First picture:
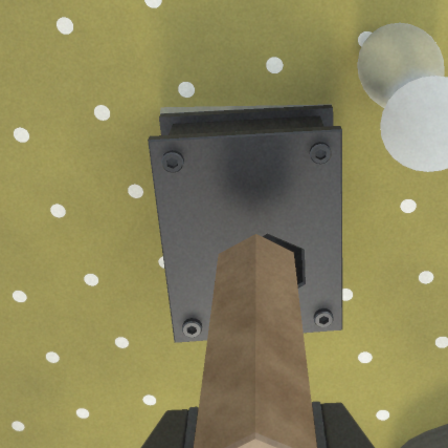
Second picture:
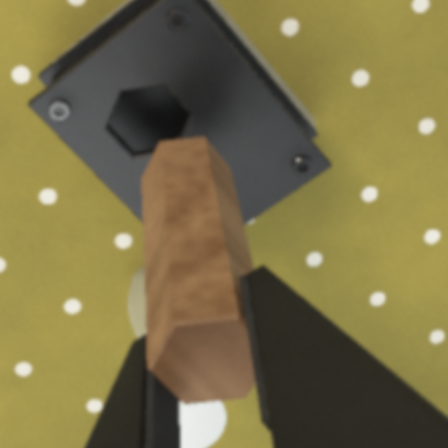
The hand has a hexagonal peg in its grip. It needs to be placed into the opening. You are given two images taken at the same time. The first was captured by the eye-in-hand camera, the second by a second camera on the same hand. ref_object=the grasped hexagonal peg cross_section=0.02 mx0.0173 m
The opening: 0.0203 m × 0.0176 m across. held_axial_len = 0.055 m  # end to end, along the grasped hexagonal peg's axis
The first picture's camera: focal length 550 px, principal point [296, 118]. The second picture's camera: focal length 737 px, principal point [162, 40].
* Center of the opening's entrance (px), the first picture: [269, 269]
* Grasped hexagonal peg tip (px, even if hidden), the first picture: [256, 271]
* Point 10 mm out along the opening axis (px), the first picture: [270, 293]
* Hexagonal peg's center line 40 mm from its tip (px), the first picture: [255, 406]
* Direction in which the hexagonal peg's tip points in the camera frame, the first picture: [-0.07, -0.29, 0.95]
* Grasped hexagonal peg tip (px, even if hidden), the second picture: [185, 171]
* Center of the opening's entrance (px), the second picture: [149, 122]
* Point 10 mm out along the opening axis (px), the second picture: [148, 142]
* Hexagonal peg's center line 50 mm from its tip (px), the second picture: [207, 338]
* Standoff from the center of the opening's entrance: 13.8 mm
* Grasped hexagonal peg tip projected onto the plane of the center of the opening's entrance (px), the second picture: [183, 142]
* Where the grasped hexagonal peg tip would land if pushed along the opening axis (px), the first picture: [256, 239]
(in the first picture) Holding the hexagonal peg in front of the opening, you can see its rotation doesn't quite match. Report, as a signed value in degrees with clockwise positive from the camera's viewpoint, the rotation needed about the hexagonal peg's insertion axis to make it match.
-3 degrees
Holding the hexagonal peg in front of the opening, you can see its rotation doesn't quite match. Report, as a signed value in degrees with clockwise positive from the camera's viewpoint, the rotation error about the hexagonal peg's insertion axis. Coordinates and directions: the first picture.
+3 degrees
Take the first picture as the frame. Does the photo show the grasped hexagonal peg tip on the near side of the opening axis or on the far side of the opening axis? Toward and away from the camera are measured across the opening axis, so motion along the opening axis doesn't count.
Near side
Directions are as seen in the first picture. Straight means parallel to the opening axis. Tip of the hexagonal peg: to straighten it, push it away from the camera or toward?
Toward
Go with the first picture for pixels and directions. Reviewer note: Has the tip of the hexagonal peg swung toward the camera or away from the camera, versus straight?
The tip has swung 2° away from the camera.
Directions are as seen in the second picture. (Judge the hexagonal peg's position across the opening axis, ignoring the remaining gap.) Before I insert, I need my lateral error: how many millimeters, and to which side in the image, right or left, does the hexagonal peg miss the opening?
8.0 mm, right
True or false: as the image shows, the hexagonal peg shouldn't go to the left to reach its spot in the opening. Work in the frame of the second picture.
False
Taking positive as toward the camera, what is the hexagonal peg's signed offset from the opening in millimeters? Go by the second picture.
-5.7 mm
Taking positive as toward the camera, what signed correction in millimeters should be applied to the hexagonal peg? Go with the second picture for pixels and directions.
+5.7 mm
